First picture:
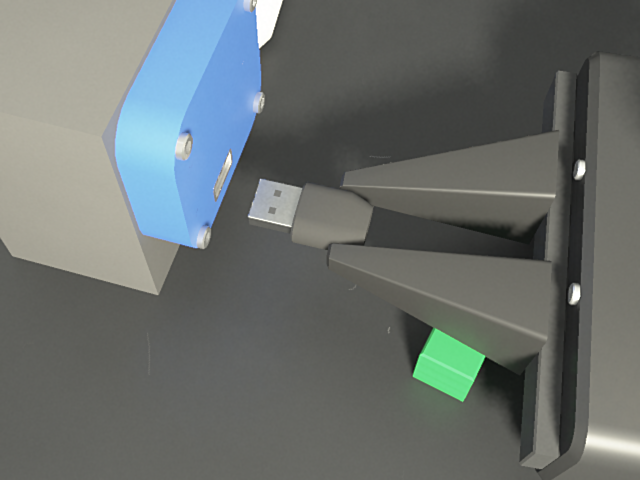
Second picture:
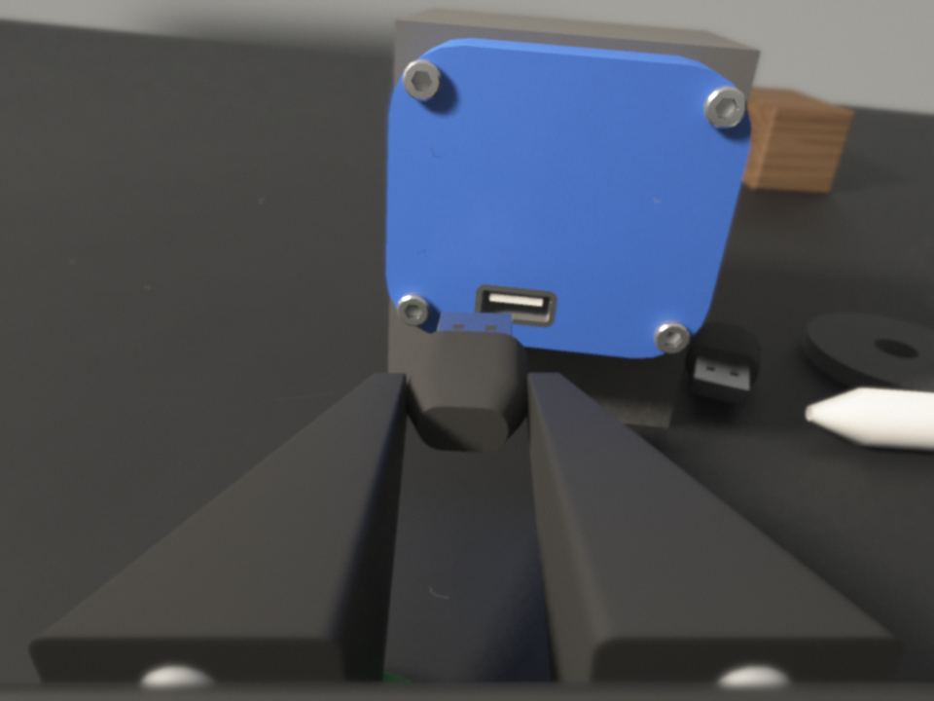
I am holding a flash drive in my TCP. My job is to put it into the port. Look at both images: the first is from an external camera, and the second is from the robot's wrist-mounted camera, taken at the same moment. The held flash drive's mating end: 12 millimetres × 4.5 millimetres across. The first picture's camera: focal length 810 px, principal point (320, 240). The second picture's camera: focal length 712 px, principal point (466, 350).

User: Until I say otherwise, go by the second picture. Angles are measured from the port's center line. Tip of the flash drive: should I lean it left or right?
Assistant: Right.
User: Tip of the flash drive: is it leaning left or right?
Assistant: Left.
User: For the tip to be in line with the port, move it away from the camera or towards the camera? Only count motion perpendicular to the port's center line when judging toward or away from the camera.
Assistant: away
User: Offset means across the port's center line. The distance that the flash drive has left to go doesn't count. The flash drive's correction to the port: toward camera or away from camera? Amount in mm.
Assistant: Away from camera, 0.7 mm.
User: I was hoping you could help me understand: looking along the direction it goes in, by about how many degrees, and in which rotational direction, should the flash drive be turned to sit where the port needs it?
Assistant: 4° clockwise
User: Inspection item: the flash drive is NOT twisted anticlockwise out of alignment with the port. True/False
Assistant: False
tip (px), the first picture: (254, 201)
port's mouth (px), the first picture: (223, 175)
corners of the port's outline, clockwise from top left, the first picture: (229, 151), (231, 162), (216, 198), (214, 188)
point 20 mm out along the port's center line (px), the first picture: (293, 192)
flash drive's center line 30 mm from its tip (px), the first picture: (364, 226)
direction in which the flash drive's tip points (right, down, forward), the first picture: [-0.97, -0.22, 0.10]
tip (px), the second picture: (476, 324)
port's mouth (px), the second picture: (515, 306)
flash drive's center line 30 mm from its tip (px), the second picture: (463, 425)
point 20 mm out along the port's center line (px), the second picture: (510, 358)
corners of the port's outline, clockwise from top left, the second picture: (482, 289), (551, 296), (548, 322), (479, 315)
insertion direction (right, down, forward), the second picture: [0.10, -0.47, 0.88]
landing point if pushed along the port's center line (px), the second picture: (482, 297)
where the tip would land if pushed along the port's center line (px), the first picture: (215, 191)
